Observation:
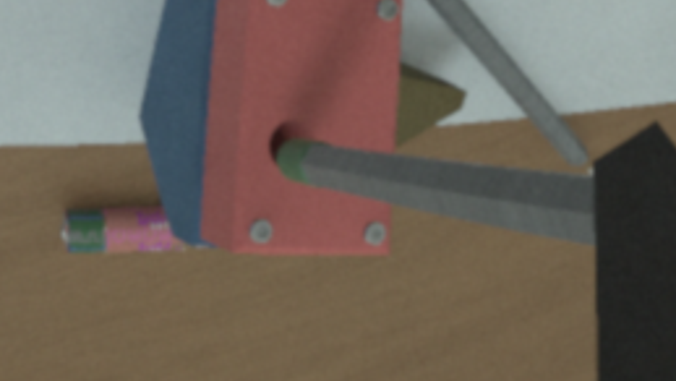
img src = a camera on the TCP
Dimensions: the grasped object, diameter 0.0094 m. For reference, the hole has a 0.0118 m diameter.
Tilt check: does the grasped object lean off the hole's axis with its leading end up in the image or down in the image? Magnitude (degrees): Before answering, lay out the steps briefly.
Leading end at [296, 159]
50 mm back along its center line: [405, 180]
If it were straight, that would be at [408, 174]
The difference has a component of 6.2 px down in the image
At about 5.93 px/mm, that's 6.2 / 5.93 = 1.0 mm
Its back end leans asin(1.0 / 50) = 1° that way, so its leading end points up in the image
So: Up, 1 degree
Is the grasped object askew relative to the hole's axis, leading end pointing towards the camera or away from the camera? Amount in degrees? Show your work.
If it were straight, the grasped object would be seen about 22° from end-on
It's seen about 22° from end-on
Its back end leans 22 - 22 = 0°
So: 0 degrees
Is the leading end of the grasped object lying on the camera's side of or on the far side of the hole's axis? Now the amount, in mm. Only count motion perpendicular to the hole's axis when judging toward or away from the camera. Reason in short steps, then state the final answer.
Leading end at [296, 159], hole at [293, 146]
Gap along the axis ≈ 9.4 mm
Pushed straight in, it lands at [280, 157]
Its miss has a component of 11.4 px towards the camera
Scale that way ≈ 4.17 px/mm
Offset = 11.4 / 4.17 = 2.7 mm
So: Camera's side, 2.7 mm
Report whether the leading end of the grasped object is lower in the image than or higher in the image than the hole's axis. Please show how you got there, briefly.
Leading end at [296, 159], hole at [293, 146]
Gap along the axis ≈ 9.4 mm
Pushed straight in, it lands at [280, 157]
Its miss has a component of 13.0 px down in the image
Scale that way ≈ 4.43 px/mm
Offset = 13.0 / 4.43 = 2.9 mm
So: Lower
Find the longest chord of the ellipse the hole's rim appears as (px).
52 px
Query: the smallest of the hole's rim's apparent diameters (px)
48 px
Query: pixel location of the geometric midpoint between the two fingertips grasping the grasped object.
[673, 204]
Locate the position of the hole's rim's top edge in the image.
[296, 120]
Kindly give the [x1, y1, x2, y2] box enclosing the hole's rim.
[268, 120, 317, 171]
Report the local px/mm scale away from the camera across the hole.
4.1
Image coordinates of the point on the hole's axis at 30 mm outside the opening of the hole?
[350, 151]
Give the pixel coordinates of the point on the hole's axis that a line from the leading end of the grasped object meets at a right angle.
[309, 147]
